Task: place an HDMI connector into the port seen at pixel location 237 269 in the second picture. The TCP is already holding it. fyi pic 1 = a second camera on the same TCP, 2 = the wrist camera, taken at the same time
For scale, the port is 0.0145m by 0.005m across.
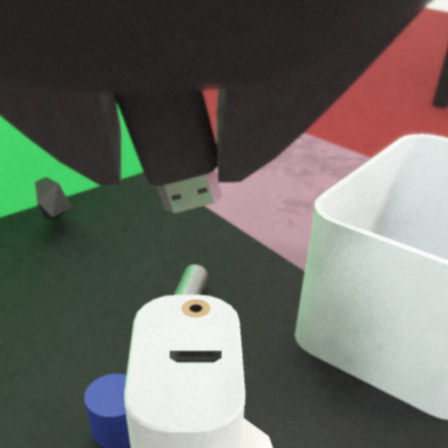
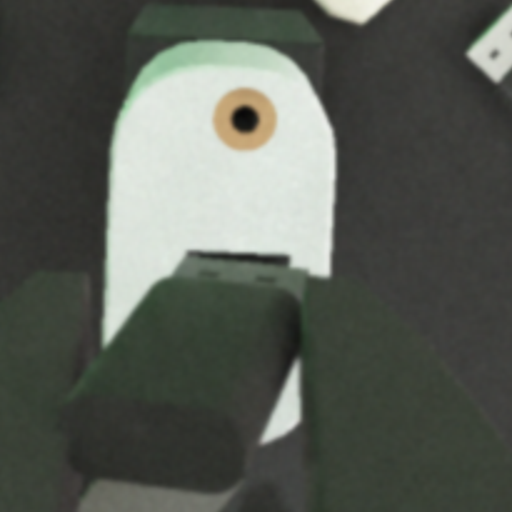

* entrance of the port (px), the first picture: [195, 356]
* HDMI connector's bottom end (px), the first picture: [193, 203]
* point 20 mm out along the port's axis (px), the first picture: [194, 298]
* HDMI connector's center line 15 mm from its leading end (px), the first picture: [175, 147]
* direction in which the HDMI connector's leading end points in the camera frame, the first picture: [0.25, 0.61, 0.75]
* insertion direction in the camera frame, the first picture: [0.00, 0.73, 0.68]
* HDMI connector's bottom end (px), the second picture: [246, 281]
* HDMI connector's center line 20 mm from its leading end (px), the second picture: [197, 362]
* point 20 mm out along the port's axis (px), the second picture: [240, 313]
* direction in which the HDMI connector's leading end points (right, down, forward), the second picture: [0.25, -0.18, 0.95]
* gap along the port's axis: 40.8 mm
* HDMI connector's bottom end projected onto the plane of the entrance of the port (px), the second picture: [239, 199]
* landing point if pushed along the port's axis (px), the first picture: [195, 332]
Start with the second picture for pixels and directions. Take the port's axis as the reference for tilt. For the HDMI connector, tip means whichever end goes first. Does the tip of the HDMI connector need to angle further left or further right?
Further left
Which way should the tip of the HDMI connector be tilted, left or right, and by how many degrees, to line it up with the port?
Left, 15 degrees
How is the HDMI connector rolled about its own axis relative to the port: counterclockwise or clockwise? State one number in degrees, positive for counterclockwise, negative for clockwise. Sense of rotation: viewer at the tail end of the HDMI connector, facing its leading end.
2
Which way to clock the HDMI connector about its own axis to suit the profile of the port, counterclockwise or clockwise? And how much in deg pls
2° clockwise
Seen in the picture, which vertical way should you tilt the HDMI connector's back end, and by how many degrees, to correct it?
Up, 7°
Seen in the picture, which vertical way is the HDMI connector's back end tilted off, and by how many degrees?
Down, 7°
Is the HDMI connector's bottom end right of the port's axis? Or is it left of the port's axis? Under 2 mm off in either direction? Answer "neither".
neither
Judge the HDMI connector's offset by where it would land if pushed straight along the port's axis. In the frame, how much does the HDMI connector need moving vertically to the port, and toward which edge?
9.9 mm, toward the bottom edge
